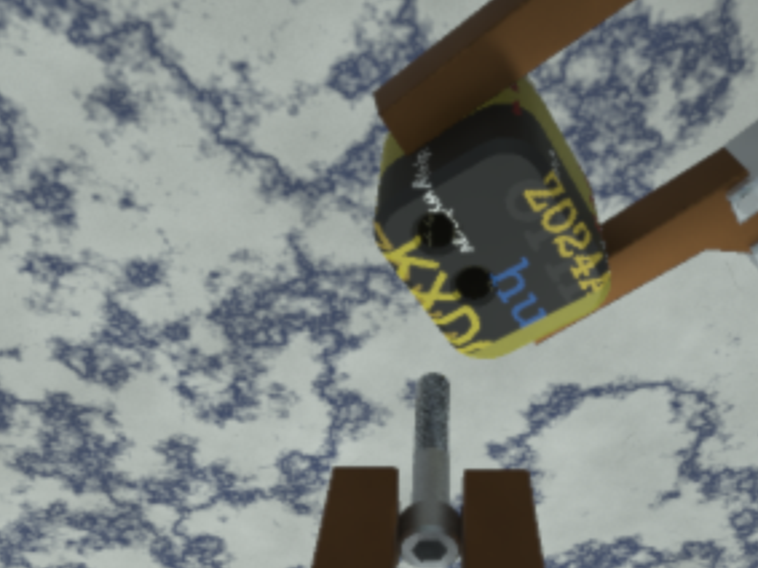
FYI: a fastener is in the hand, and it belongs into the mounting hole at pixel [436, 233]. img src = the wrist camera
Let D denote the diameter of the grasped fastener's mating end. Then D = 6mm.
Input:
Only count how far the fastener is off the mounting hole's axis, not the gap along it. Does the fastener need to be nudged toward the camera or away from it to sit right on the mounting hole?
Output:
Toward it
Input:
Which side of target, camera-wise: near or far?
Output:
Far.
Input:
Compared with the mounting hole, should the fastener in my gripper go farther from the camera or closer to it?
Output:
It should go closer to the camera.
